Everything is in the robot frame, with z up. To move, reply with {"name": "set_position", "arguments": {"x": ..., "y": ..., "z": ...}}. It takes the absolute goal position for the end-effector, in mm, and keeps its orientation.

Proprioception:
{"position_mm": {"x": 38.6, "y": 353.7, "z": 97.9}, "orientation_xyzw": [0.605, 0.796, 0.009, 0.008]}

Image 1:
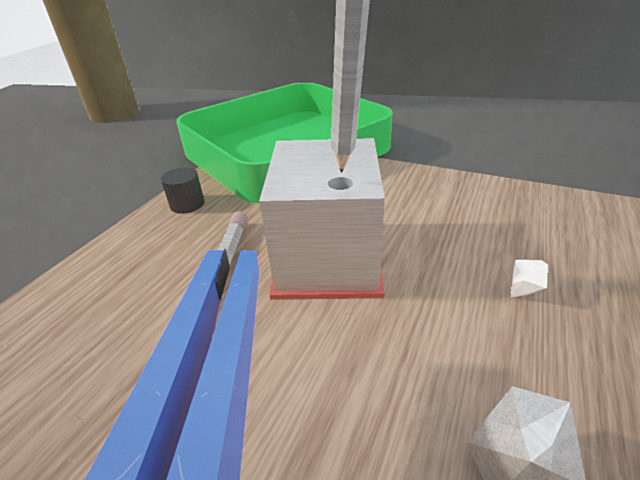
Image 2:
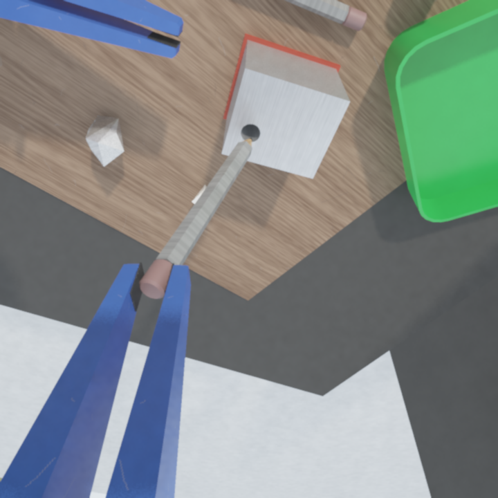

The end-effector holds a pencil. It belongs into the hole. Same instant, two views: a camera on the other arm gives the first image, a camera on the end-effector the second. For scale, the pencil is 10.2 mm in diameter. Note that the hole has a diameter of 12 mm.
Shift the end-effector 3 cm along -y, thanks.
{"name": "set_position", "arguments": {"x": 38.6, "y": 323.7, "z": 97.9}}
